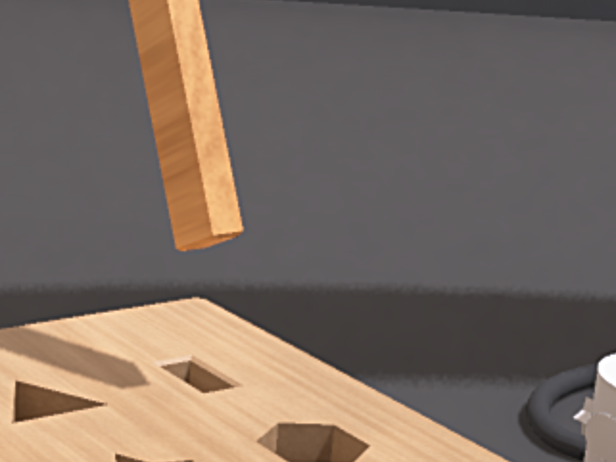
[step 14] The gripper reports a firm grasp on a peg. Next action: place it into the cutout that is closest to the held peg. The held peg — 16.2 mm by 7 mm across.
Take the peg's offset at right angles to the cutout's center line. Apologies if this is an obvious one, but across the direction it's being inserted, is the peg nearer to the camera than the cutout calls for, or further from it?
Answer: nearer
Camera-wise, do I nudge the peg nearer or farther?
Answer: farther
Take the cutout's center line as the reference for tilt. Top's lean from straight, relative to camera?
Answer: 22° away from the camera.
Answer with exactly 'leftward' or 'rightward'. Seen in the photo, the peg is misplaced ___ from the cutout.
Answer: rightward
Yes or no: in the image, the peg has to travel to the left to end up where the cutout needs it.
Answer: Yes
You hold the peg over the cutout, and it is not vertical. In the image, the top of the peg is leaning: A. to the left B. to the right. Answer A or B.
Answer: A
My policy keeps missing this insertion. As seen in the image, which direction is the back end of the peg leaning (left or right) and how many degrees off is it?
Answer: Left, 15 degrees
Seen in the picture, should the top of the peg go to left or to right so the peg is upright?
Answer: right
